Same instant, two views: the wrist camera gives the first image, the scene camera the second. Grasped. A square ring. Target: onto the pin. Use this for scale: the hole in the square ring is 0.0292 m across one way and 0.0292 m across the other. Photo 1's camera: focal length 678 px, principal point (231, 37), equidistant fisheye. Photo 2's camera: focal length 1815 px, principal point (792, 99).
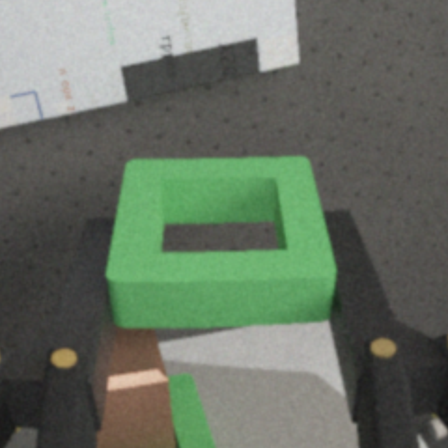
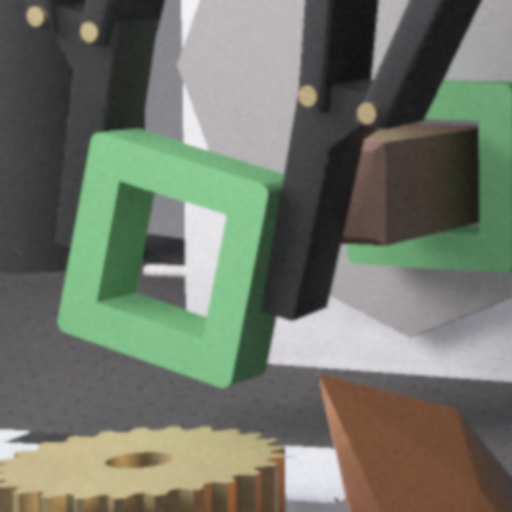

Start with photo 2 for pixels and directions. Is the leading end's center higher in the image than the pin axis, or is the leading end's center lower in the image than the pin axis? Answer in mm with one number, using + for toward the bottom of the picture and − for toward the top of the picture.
6.9
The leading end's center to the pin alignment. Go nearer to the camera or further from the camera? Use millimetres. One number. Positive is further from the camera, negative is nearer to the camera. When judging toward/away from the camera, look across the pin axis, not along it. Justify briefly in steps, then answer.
Photo 2: leading end at (198, 251), pin at (335, 193)
Photo 1: leading end at (220, 258), pin at (105, 344)
Let g be the gap along the axis, d the offset away from photo 2's camera, and s the offset downward in photo 2
s ≈ 6.9 mm
In photo 2 it looks 32.9 mm out along the axis: 0.53 g + 0.84 d - 0.01 s = 32.9
In photo 1 it looks 31.0 mm across the axis (right is positive): 0.98 d - 0.22 s = 31.0
Solving: g = 9.6 mm, d = 33.2 mm
So: -33.2
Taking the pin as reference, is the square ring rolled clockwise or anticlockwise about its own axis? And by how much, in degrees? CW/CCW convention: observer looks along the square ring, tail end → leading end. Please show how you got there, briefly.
Across its leading end, its midline runs from (179, 348) to (217, 152)
Matched to the pin, that would run from (200, 352) to (197, 149)
So it's rolled about 13° clockwise
So: 13° clockwise
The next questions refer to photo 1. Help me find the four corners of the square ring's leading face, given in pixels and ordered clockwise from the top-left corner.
(131, 203), (305, 199), (331, 322), (112, 327)
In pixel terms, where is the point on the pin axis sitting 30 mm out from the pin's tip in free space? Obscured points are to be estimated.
(89, 246)
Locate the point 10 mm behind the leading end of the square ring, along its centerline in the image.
(219, 226)
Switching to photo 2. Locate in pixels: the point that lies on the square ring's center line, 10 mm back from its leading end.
(171, 256)
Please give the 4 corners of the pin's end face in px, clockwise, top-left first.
(296, 148), (373, 151), (373, 238), (297, 234)
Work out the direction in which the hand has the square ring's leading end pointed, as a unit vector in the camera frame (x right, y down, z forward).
[0.30, -0.05, 0.95]
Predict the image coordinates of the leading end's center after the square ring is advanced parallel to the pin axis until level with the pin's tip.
(222, 246)
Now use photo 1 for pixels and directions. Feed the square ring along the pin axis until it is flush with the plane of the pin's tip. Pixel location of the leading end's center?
(220, 285)
